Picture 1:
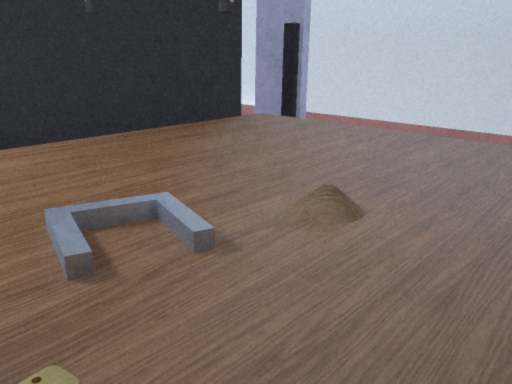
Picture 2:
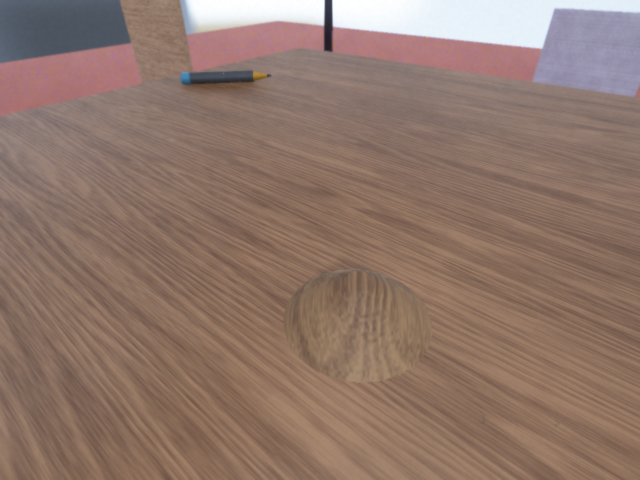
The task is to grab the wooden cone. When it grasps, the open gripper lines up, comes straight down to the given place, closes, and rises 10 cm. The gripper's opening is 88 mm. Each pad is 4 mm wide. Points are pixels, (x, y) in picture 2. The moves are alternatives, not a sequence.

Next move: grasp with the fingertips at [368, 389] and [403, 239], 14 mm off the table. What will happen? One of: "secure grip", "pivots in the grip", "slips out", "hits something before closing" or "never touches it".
slips out

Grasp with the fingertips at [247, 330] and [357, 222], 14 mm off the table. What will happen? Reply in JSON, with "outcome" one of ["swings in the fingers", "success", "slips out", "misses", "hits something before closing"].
{"outcome": "misses"}
